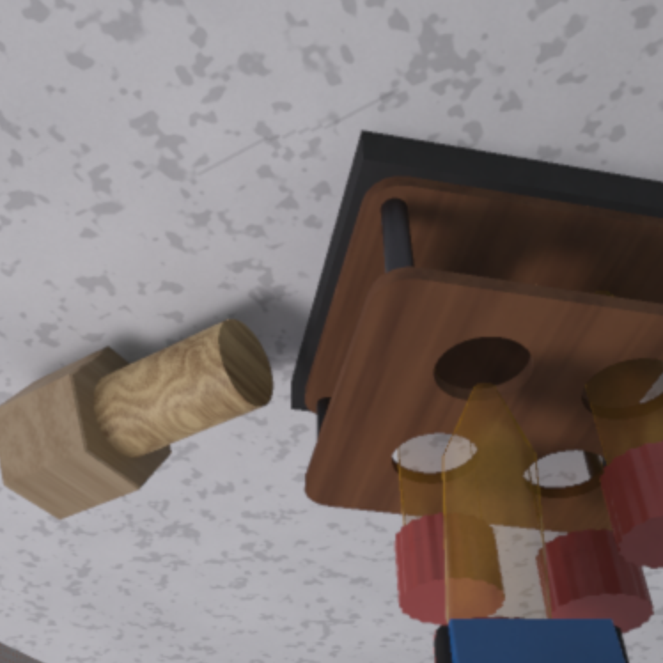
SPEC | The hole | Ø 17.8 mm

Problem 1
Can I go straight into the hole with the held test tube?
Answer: No. Swing the held test tube's tail end 5 degrees right and 7 degrees toward the camera, pivoting on its leading end. Move the held test tube 1.5 mm away from the camera. Then push it straight in.
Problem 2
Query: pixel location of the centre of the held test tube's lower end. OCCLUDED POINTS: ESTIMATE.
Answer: x=484, y=388
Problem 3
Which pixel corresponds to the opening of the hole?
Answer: x=483, y=370
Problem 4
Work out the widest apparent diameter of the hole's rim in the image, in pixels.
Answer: 101 px
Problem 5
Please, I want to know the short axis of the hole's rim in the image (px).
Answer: 63 px
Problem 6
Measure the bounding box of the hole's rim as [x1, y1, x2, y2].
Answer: [433, 336, 533, 400]
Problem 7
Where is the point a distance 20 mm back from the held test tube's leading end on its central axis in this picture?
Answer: x=490, y=493
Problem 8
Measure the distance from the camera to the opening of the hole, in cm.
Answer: 15.5 cm
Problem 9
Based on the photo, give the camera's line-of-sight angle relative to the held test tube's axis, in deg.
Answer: 58 degrees
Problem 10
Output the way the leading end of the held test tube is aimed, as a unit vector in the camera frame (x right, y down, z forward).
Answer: [0.07, -0.82, 0.56]
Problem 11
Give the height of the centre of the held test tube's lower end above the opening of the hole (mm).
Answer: 5.4 mm
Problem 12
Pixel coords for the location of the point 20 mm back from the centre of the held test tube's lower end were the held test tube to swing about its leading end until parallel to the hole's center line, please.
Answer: x=501, y=485
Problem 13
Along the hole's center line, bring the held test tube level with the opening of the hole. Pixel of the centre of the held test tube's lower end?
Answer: x=480, y=364
